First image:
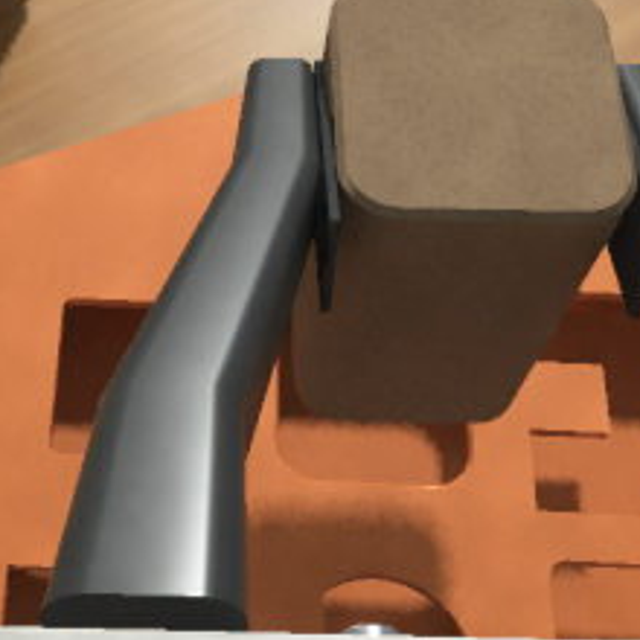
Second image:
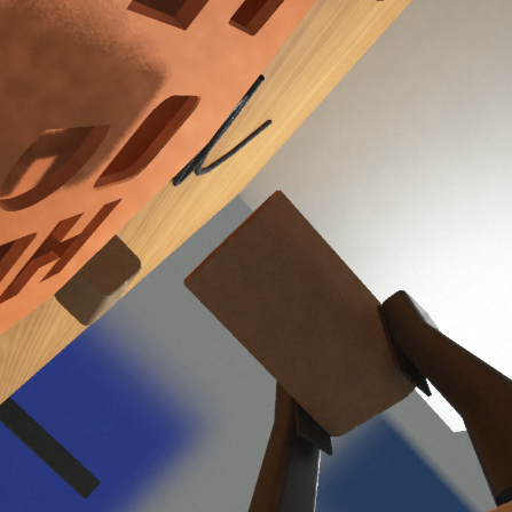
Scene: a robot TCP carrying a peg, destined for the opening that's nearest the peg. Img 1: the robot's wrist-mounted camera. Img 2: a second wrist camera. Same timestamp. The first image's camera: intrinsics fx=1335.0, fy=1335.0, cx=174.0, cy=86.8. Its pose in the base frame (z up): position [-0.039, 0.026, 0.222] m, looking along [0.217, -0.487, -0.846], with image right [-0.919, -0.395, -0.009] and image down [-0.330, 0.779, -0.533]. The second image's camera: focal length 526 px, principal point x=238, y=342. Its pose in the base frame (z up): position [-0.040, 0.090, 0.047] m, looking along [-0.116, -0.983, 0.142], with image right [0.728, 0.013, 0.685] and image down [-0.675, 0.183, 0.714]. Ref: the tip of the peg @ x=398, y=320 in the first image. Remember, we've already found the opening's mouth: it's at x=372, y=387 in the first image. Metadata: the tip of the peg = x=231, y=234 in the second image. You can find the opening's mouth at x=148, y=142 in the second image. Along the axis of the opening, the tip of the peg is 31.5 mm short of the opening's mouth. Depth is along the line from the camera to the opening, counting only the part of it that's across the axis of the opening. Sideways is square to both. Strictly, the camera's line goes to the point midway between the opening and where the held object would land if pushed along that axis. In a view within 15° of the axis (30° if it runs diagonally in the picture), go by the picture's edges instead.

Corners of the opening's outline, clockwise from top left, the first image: x=279, y=295, x=461, y=303, x=473, y=486, x=277, y=477
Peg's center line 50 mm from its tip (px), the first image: x=462, y=135
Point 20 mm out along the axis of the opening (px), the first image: x=388, y=341
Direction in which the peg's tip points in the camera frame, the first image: [0.00, 0.55, 0.83]
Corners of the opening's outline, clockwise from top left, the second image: x=164, y=96, x=204, y=97, x=137, y=177, x=86, y=192
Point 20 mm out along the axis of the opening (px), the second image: x=202, y=200
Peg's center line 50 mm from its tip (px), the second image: x=353, y=365
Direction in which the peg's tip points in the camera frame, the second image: [-0.69, -0.71, -0.17]
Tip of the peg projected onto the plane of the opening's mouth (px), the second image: x=146, y=143
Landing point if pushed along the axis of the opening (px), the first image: x=372, y=395
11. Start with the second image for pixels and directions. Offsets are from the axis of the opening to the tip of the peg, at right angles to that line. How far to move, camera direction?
1.3 mm away from the camera.
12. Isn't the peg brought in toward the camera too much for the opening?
Yes
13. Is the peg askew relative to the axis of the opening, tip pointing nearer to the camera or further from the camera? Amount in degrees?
Nearer, 1°
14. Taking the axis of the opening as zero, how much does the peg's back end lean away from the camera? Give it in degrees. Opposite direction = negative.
1
